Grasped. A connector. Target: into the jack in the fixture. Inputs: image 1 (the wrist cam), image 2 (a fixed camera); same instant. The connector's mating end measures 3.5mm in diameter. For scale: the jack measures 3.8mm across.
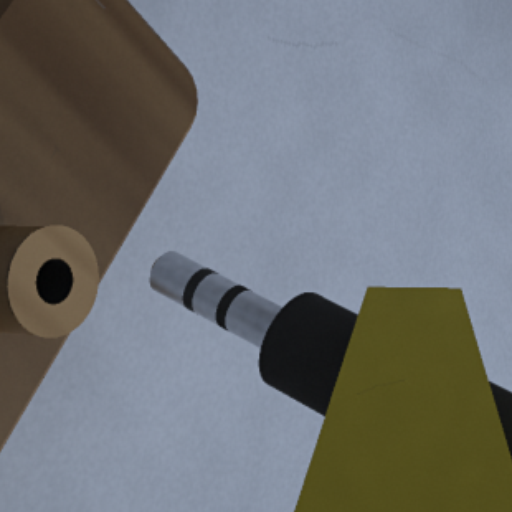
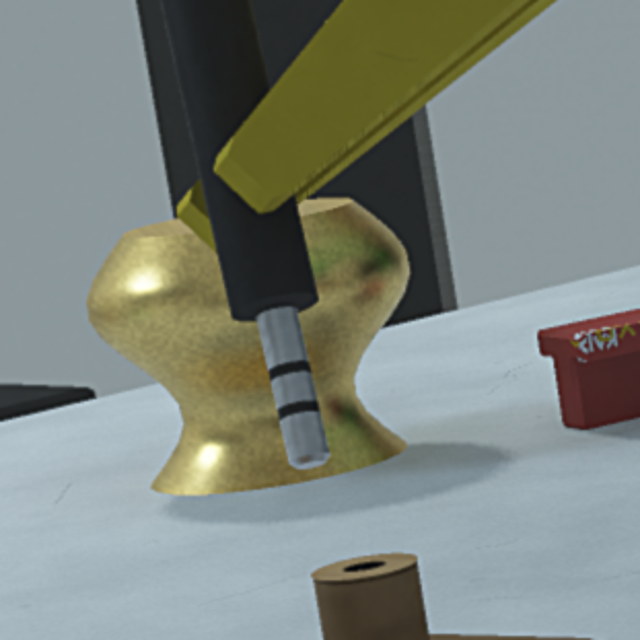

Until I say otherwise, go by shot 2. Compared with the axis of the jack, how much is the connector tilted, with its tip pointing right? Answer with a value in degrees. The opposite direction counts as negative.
3

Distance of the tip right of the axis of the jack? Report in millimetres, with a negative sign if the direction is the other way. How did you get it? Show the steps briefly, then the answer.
Tip at (311, 464), jack at (364, 566)
Gap along the axis ≈ 9.6 mm
Pushed straight in, it lands at (329, 574)
Its miss has a component of 35.9 px left
Scale that way ≈ 11.88 px/mm
Offset = 35.9 / 11.88 = 3.0 mm
So: -3.0

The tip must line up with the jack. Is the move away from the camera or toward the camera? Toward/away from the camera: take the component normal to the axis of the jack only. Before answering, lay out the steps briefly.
Shot 2: tip at (311, 464), jack at (364, 566)
Shot 1: tip at (161, 268), jack at (54, 281)
Let g be the gap along the axis, d the offset away from shot 2's camera, and s the offset to the right in shot 2
s ≈ -3.0 mm
In shot 2 it looks 9.2 mm out along the axis: 0.98 g + 0.19 d = 9.2
In shot 1 it looks -1.4 mm across the axis (down is positive): 0.98 d + 0.19 s = -1.4
Solving: g = 9.6 mm, d = -0.8 mm
So: away

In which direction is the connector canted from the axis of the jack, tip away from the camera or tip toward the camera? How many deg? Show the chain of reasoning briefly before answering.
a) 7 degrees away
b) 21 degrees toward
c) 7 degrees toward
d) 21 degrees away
If it were straight, the connector would be seen about 81° from end-on
It's seen about 102° from end-on
Its rear end leans 102 - 81 = 21° away from the camera, so its tip points toward the camera
So: b

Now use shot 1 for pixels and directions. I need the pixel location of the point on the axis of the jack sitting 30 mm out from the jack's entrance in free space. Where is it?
(330, 294)

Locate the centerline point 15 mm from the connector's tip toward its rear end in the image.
(303, 344)

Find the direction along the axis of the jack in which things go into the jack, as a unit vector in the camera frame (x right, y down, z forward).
[-0.80, 0.05, 0.60]

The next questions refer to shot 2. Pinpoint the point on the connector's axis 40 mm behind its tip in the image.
(210, 23)

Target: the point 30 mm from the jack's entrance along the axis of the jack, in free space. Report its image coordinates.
(307, 219)

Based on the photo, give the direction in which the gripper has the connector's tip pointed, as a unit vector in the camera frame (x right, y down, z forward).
[0.24, 0.96, -0.17]

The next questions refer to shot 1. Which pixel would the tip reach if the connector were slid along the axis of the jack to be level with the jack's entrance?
(83, 266)

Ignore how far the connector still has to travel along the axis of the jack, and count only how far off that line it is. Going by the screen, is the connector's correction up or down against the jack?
The correction is down on the screen.

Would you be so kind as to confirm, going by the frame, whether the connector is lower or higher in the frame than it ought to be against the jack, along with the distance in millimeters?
Higher, 1.3 mm

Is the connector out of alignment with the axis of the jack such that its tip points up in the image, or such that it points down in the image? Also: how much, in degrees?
up, 20 degrees

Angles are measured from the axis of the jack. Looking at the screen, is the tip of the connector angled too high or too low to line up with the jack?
Too high
